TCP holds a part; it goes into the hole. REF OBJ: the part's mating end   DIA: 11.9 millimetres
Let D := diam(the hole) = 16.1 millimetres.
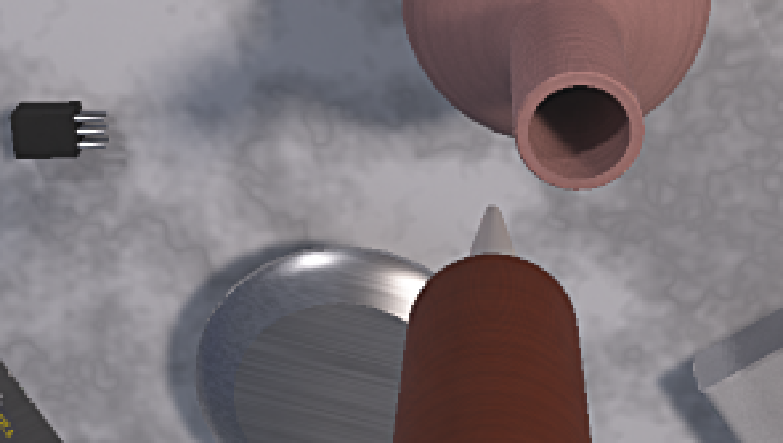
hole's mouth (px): (579, 132)
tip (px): (492, 212)
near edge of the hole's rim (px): (575, 85)
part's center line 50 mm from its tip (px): (492, 388)
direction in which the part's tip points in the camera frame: [0.01, -0.25, 0.97]
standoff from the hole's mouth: 12.4 mm
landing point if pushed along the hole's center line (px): (491, 176)
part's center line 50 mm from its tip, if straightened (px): (497, 415)
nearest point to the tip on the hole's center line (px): (585, 167)

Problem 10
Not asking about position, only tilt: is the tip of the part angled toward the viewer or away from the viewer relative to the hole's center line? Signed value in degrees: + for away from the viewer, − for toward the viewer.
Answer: +4

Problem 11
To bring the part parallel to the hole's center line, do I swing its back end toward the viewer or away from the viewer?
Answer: away

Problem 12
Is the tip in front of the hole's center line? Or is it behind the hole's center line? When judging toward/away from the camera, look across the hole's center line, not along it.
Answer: behind

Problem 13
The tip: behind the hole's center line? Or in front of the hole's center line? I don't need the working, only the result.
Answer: behind
